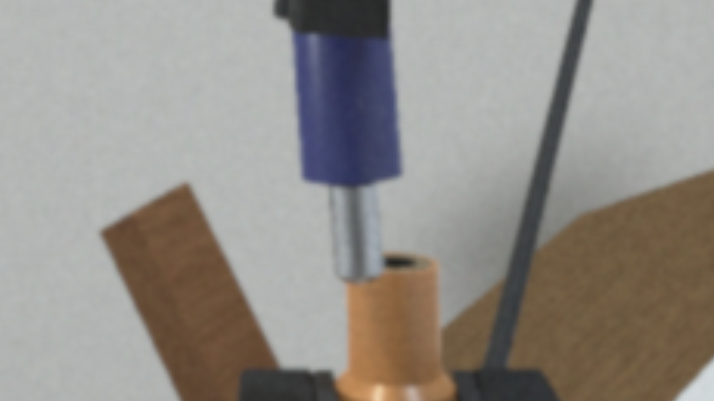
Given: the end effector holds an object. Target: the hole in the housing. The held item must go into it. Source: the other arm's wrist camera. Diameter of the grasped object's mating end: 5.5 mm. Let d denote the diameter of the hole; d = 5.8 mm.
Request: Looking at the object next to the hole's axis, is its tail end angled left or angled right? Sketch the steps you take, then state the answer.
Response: Tip at [359, 279]
20 mm back along its center line: [346, 91]
If it were straight, that would be at [356, 91]
The difference has a component of 10.4 px left
At about 8.92 px/mm, that's 10.4 / 8.92 = 1.2 mm
Its tail end leans asin(1.2 / 20) = 3° that way, so its tip points right
So: left

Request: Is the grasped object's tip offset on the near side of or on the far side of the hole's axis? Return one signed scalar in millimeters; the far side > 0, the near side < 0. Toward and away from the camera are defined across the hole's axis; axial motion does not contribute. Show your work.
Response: Tip at [359, 279], hole at [392, 262]
Gap along the axis ≈ 0.7 mm
Pushed straight in, it lands at [359, 285]
Its miss has a component of 23.8 px to the near side
Scale that way ≈ 2.18 px/mm
Offset = 23.8 / 2.18 = 10.9 mm
So: -10.9

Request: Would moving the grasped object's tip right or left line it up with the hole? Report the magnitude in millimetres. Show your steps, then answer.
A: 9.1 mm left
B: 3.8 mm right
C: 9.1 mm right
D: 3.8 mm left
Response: Tip at [359, 279], hole at [392, 262]
Gap along the axis ≈ 0.7 mm
Pushed straight in, it lands at [359, 285]
Its miss has a component of 33.2 px left
Scale that way ≈ 8.84 px/mm
Offset = 33.2 / 8.84 = 3.8 mm
So: B
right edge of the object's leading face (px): [376, 278]
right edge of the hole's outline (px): [417, 263]
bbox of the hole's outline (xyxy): [367, 256, 417, 268]
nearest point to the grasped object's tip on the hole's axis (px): [392, 256]
